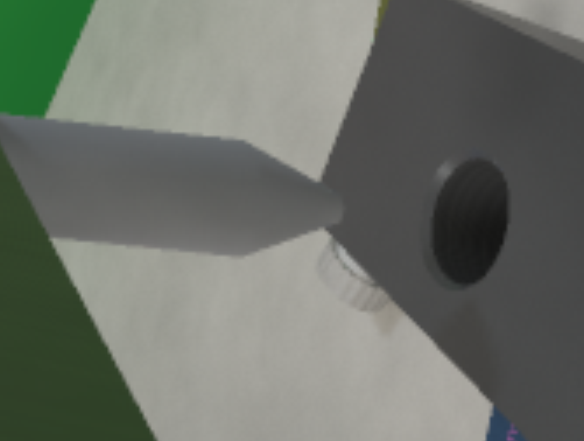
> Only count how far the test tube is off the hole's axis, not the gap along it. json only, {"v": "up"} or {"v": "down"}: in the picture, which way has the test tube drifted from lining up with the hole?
{"v": "down"}
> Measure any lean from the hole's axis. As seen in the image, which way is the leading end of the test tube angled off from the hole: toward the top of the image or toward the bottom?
top
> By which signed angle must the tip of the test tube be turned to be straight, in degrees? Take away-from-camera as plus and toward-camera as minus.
+4°
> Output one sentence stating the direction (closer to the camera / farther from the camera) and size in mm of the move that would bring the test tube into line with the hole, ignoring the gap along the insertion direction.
Move it 5 mm farther from the camera.
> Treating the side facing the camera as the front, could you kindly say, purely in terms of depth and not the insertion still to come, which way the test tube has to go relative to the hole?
Toward the back
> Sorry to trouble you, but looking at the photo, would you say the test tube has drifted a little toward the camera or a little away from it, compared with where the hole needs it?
toward
